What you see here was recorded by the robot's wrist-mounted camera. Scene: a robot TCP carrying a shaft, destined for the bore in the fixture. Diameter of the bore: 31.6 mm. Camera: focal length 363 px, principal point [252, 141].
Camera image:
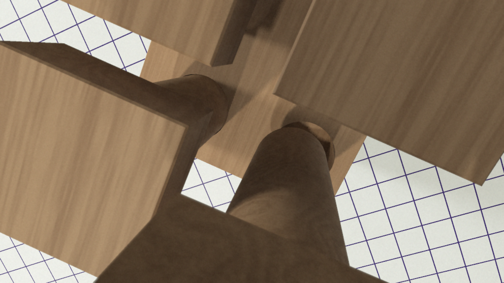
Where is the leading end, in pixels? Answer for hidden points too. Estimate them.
[290, 161]
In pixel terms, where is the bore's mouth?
[301, 154]
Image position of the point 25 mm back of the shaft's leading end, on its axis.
[287, 180]
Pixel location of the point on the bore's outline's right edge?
[335, 156]
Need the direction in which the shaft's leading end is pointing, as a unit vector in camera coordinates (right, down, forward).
[0.14, -0.23, 0.96]
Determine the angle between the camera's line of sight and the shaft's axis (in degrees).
16.7
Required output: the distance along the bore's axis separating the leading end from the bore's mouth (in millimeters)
15.4
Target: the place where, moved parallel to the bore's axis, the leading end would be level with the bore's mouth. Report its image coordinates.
[291, 151]
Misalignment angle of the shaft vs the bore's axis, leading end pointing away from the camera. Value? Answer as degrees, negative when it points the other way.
0.1
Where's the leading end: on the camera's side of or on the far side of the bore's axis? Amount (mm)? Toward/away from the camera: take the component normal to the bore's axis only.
0.9 mm to the camera's side
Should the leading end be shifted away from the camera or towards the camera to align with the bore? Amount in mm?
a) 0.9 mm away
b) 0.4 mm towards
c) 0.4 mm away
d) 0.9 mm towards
a
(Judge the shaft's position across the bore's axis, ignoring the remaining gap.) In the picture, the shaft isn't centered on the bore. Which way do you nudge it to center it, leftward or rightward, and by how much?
Rightward, 4.7 mm
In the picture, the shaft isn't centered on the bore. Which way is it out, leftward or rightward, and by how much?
Leftward, 4.7 mm
